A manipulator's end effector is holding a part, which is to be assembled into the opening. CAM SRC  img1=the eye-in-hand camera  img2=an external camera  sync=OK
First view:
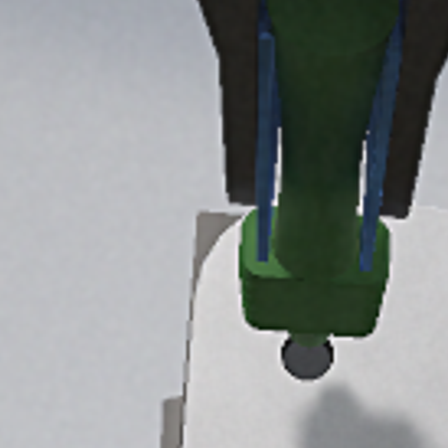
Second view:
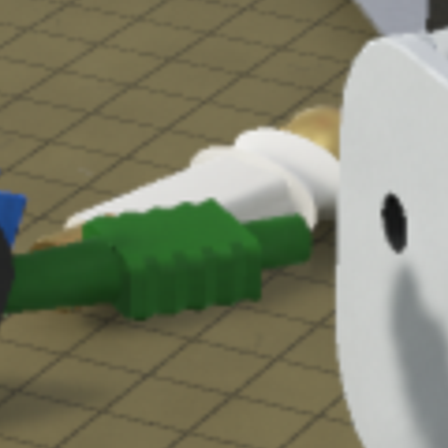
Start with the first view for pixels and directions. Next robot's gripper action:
It's lined up and straight, so slide it straight in.
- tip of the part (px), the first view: (309, 325)
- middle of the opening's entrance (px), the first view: (307, 354)
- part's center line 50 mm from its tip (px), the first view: (326, 91)
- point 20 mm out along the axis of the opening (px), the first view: (311, 297)
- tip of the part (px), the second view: (302, 238)
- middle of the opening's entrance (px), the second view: (394, 223)
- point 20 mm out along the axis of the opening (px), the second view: (226, 250)
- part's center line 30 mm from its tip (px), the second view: (43, 280)
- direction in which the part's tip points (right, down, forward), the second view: [0.89, -0.18, 0.41]
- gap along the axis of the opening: 11 mm
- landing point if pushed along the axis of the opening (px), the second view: (394, 223)
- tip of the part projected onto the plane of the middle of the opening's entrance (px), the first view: (307, 354)
